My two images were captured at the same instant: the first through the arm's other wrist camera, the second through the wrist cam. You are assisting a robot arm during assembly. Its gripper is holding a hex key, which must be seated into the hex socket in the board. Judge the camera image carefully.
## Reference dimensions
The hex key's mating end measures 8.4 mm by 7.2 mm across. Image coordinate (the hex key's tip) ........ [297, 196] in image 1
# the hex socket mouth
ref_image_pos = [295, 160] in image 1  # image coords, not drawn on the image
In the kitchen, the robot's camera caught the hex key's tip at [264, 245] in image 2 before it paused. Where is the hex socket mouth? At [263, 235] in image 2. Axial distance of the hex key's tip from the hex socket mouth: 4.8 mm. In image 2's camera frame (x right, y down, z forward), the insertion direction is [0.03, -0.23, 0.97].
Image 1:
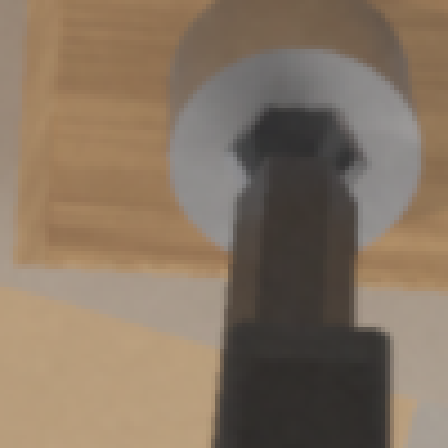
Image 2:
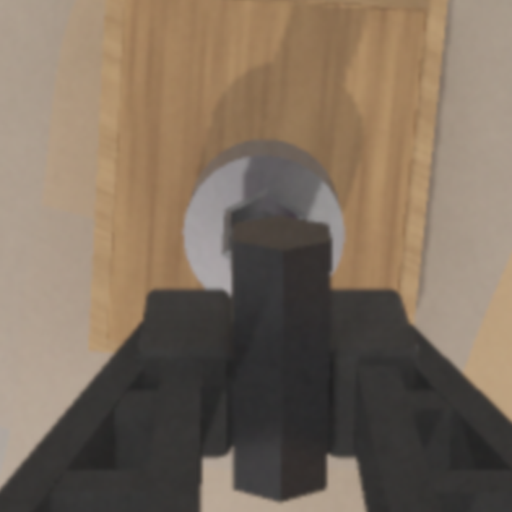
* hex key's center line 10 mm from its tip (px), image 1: [292, 280]
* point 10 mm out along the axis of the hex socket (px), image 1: [302, 236]
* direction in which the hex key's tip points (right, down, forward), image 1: [0.00, -0.55, 0.83]
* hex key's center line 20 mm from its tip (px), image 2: [269, 312]
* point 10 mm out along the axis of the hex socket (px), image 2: [263, 257]
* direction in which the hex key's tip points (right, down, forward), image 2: [0.00, -0.31, 0.95]
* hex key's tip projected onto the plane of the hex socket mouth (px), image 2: [264, 235]
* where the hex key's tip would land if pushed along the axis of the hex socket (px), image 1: [294, 161]
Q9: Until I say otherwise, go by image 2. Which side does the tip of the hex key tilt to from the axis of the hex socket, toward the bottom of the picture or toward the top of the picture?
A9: up
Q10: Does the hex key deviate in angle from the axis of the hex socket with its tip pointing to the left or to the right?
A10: left
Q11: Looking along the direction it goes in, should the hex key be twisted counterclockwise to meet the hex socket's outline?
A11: No.
